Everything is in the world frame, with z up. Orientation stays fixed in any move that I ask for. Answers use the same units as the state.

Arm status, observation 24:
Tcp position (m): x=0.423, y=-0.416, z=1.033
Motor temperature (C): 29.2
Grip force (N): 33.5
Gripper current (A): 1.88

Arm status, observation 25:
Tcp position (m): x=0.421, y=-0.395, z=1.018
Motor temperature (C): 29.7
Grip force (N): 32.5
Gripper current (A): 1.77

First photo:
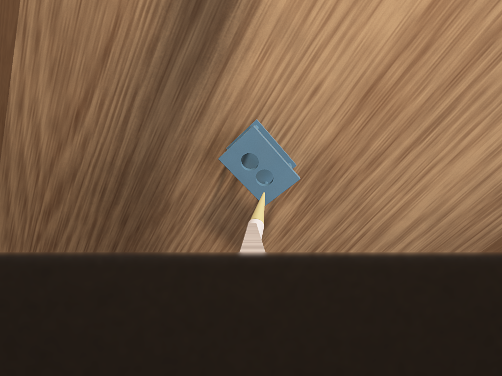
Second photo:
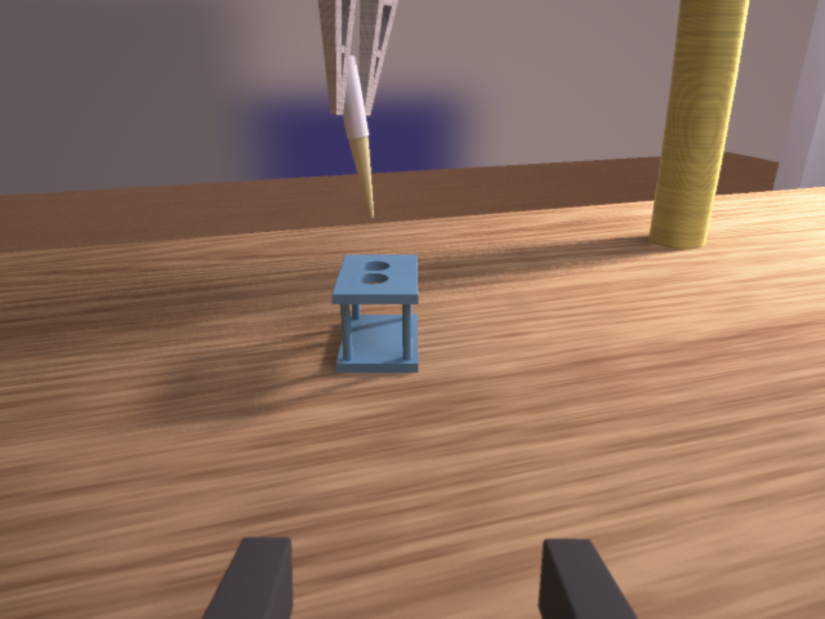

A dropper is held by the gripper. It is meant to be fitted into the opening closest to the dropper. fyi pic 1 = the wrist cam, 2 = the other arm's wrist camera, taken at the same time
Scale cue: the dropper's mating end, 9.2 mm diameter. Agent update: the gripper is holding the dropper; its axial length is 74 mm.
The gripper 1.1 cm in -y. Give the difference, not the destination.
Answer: x=0.000, y=-0.011, z=0.000
